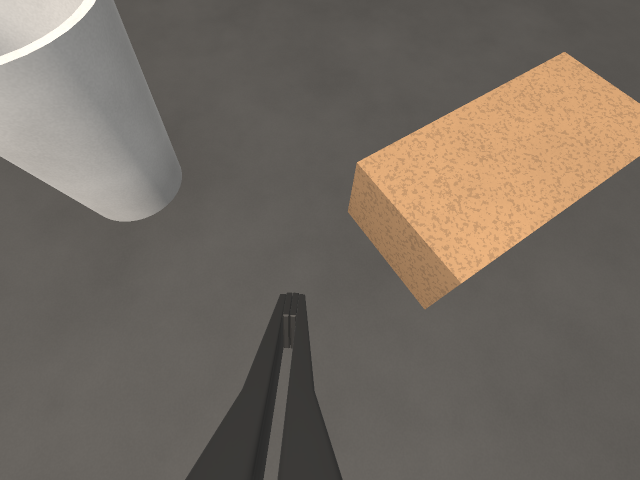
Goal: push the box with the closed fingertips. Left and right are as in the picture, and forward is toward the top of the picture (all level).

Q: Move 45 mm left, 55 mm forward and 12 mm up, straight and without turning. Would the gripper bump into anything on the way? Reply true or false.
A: false
